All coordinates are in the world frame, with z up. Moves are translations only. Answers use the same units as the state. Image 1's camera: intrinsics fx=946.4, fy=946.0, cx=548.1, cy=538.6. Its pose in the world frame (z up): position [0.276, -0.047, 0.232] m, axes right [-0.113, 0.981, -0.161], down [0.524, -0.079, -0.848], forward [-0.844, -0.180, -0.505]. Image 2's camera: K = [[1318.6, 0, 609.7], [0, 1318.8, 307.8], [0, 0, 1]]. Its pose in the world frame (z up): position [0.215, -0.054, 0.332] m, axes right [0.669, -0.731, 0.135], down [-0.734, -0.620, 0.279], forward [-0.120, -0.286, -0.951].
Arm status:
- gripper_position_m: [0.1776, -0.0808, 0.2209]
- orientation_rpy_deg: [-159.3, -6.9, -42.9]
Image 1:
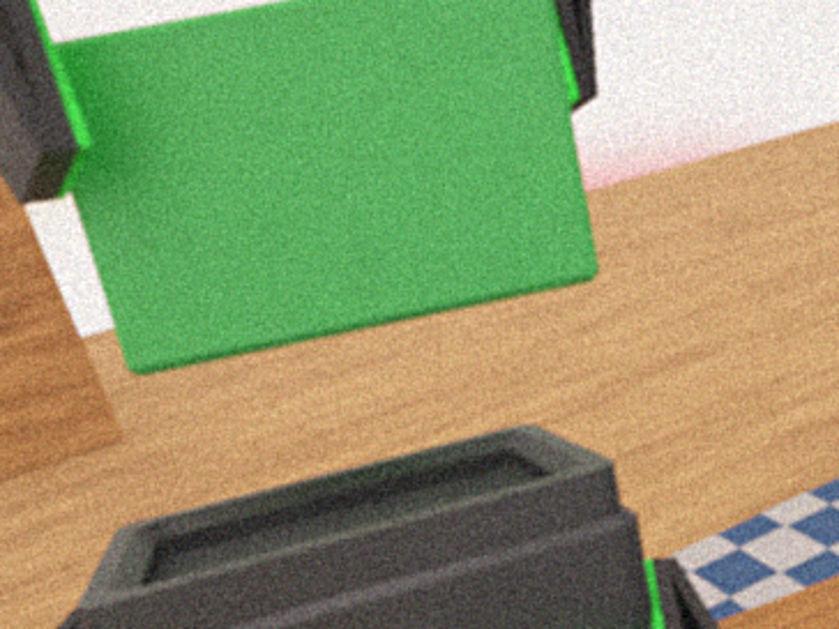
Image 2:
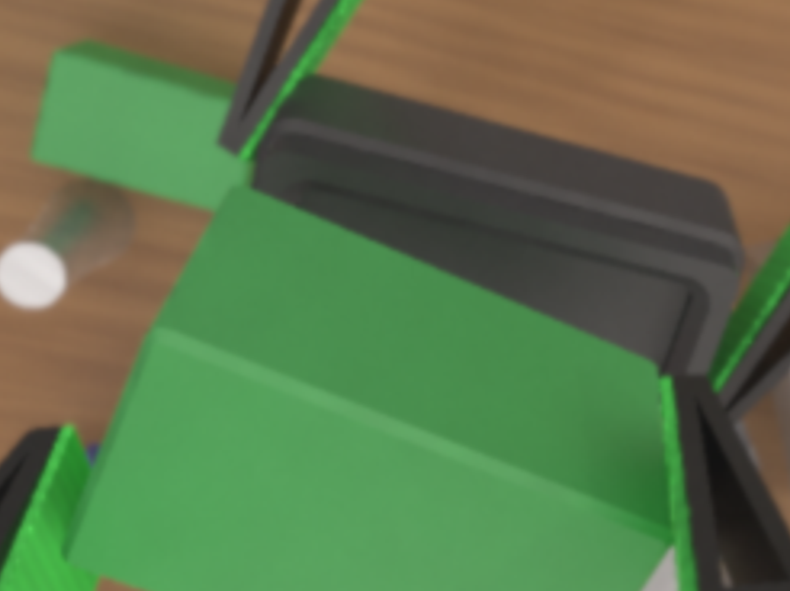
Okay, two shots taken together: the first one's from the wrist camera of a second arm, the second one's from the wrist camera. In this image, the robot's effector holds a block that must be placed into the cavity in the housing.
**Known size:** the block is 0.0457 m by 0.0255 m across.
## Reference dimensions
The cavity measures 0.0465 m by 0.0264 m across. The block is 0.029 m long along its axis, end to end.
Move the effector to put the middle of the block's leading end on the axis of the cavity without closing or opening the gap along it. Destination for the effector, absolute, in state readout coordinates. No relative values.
[0.1763, -0.0898, 0.2201]
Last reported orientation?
[-159.3, -6.9, -42.9]
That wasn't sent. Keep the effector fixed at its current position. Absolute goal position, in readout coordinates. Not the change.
[0.1776, -0.0808, 0.2209]
